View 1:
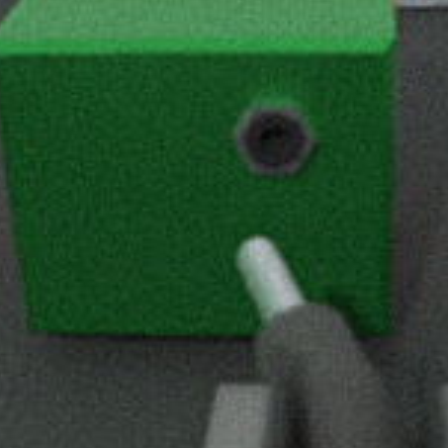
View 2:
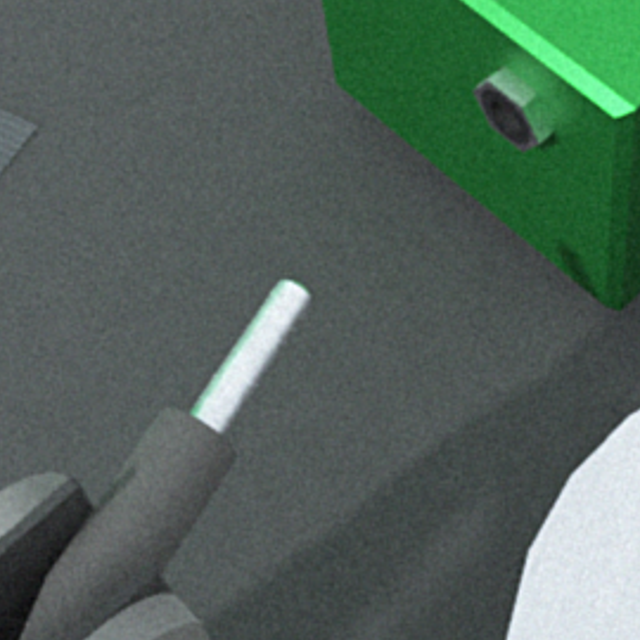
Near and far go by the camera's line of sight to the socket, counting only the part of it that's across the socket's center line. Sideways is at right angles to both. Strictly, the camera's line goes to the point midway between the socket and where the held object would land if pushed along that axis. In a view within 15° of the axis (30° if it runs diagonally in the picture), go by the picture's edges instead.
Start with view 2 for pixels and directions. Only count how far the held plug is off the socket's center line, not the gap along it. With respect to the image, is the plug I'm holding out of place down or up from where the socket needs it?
up

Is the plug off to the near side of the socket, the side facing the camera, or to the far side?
near

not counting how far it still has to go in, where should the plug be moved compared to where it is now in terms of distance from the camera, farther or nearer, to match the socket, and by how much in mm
farther, 1 mm

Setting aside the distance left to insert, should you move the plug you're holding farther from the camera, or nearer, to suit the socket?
Farther

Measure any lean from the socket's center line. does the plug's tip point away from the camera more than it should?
yes

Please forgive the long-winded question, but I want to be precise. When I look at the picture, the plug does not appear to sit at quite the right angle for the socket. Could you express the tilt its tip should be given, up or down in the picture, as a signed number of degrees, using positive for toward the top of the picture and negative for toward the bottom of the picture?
-15°

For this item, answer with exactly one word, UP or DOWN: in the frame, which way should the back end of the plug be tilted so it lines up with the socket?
UP

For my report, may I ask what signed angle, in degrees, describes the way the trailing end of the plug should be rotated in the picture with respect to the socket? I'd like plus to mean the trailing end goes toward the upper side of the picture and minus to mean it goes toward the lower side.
+15°
